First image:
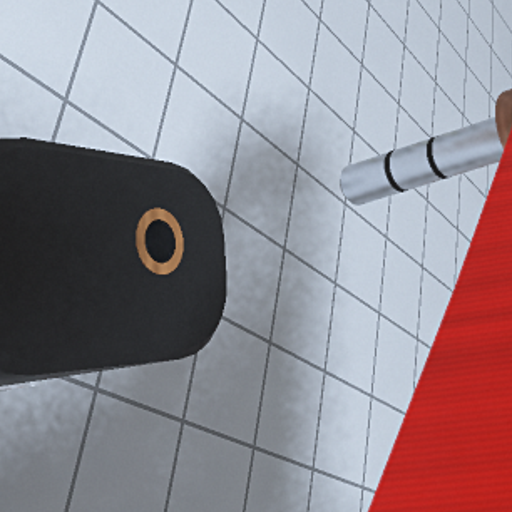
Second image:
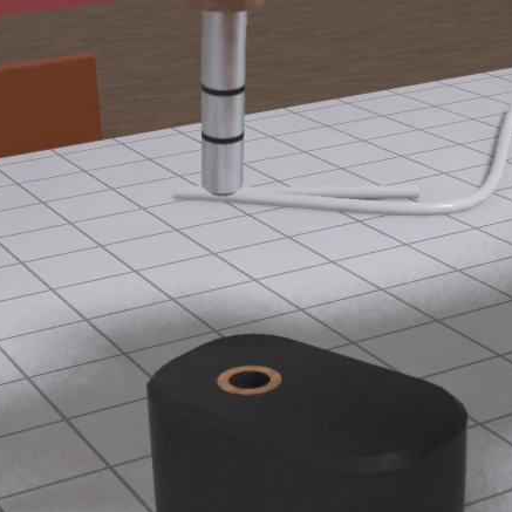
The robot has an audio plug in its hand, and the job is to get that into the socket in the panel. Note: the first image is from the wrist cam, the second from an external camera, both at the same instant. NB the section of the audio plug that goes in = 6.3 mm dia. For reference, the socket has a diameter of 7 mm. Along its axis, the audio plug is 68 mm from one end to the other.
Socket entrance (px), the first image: [160, 241]
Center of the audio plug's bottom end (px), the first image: [349, 186]
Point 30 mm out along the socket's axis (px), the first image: [327, 210]
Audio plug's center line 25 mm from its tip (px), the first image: [488, 142]
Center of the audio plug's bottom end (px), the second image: [221, 189]
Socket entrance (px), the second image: [249, 379]
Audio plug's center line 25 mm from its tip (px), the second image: [224, 32]
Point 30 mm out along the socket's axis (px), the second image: [242, 206]
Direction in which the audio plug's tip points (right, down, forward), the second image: [-0.01, 0.84, 0.54]
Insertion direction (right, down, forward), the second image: [0.04, 0.91, 0.41]
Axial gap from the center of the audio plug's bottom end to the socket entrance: 33.3 mm
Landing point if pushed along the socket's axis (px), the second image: [231, 384]
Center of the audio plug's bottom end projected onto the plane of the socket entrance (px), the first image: [164, 222]
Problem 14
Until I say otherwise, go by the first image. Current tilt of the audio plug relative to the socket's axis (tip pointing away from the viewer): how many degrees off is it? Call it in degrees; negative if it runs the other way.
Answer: 7
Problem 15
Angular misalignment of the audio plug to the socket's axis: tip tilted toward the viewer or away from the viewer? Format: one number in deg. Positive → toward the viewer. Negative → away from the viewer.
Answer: -7
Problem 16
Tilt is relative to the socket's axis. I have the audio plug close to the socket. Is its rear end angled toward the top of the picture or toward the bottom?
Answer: Top
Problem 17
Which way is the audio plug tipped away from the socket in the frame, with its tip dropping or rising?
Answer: dropping
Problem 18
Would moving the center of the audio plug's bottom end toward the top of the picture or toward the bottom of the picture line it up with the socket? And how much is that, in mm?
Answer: Down, 2.9 mm
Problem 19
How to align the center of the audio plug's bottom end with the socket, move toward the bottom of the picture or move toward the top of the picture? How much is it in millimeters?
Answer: Down, 2.9 mm
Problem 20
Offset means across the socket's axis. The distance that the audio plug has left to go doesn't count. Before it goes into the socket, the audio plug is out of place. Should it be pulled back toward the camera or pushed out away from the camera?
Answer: Pulled back
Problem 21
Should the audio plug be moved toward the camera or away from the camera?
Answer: toward the camera
